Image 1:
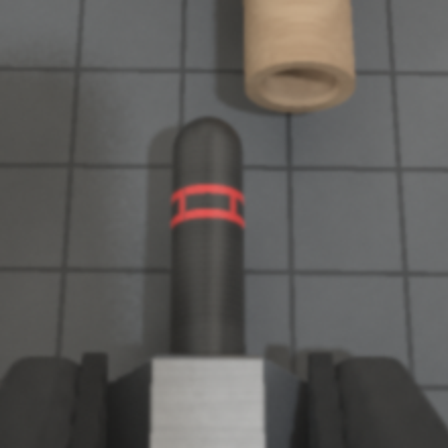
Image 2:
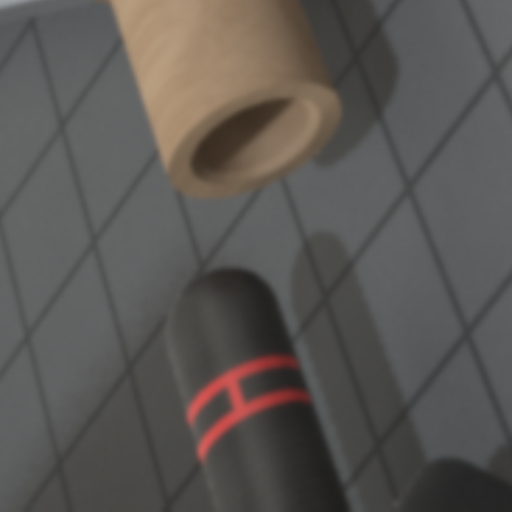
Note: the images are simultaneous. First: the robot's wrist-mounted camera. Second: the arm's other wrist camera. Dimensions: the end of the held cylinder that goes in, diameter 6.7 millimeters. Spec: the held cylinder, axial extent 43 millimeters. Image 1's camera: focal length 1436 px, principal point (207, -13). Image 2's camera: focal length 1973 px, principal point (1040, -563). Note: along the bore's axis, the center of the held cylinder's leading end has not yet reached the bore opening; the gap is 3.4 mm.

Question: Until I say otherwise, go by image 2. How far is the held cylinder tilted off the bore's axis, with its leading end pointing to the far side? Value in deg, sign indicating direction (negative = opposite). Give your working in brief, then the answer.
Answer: If it were straight, the held cylinder would be seen about 60° from end-on
It's seen about 60° from end-on
Its tail end leans 60 - 60 = 0°
Answer: 0
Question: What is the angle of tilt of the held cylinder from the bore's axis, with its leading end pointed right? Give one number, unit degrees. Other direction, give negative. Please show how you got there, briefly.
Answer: Leading end at (208, 279)
10 mm back along its center line: (254, 418)
If it were straight, that would be at (254, 418)
The difference has a component of 0.0 px left
At about 18.72 px/mm, that's 0.0 / 18.72 = 0.0 mm
Its tail end leans asin(0.0 / 10) = 0° that way
Answer: 0
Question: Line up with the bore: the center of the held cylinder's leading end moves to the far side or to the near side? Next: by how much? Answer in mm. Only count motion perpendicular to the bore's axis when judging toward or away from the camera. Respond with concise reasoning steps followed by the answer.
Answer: Image 2: leading end at (208, 279), bore at (256, 141)
Image 1: leading end at (207, 120), bore at (300, 87)
Let g be the gap along the axis, d the offset away from image 2's camera, and s the offset to the right in image 2
s ≈ -5.1 mm
In image 2 it looks 6.8 mm out along the axis: 0.84 g + 0.54 d + 0.01 s = 6.8
In image 1 it looks -9.0 mm across the axis (right is positive): -0.84 d + 0.55 s = -9.0
Solving: g = 3.4 mm, d = 7.4 mm
Answer: Near side, 7.4 mm
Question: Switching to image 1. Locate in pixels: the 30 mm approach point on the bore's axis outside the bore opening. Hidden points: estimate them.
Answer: (312, 395)
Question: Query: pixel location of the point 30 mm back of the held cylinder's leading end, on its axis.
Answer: (207, 435)
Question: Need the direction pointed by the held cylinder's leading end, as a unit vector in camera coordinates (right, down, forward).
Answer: [0.00, -0.85, 0.53]
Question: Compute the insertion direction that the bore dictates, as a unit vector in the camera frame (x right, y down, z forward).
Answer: [0.00, -0.85, 0.53]
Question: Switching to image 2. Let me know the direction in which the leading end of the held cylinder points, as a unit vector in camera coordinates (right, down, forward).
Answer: [-0.53, -0.59, 0.61]
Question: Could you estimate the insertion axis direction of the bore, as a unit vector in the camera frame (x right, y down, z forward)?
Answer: [-0.53, -0.59, 0.61]
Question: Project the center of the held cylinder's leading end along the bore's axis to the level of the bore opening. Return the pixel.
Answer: (194, 236)
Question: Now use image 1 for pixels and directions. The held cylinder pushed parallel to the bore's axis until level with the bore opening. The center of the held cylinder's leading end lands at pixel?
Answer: (207, 89)
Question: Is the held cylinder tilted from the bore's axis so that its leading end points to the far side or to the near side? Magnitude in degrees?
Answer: 0°
